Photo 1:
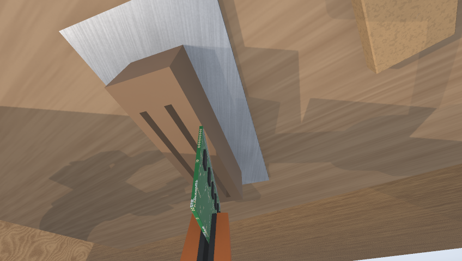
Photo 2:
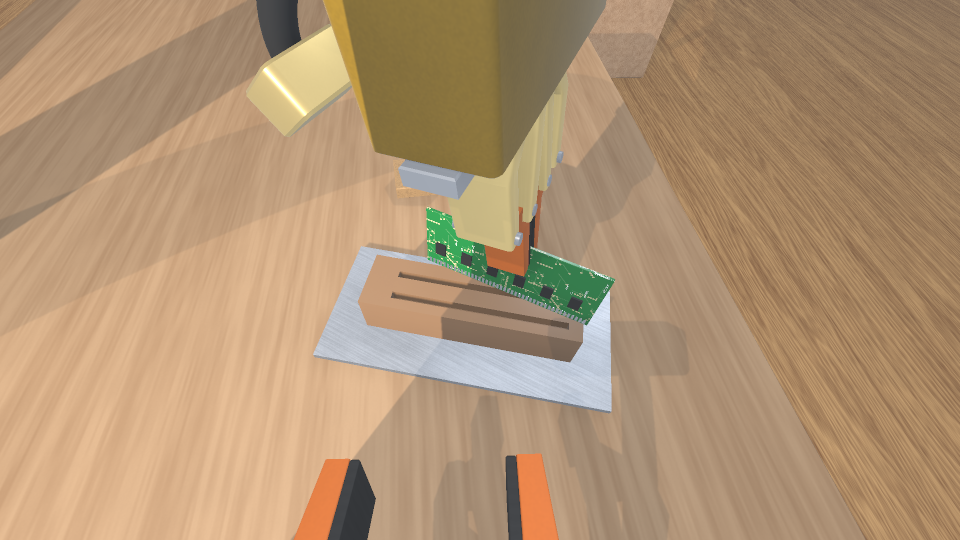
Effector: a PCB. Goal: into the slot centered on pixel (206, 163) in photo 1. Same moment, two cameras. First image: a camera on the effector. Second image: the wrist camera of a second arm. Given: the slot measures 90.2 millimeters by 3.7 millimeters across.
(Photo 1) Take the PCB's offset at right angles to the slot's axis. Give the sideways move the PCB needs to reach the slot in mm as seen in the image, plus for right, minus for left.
-5 mm

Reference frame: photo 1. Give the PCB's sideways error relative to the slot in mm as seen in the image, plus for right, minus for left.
+5 mm

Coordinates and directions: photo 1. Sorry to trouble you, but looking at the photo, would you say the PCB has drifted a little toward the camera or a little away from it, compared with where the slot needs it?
away

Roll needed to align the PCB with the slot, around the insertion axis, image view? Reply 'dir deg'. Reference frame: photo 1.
ccw 14

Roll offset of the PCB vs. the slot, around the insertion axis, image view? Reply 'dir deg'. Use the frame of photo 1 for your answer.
cw 14

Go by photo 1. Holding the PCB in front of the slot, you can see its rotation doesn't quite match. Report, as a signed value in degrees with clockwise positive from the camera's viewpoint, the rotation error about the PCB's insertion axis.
+14 degrees

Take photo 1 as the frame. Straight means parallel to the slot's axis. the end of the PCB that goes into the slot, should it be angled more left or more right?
right
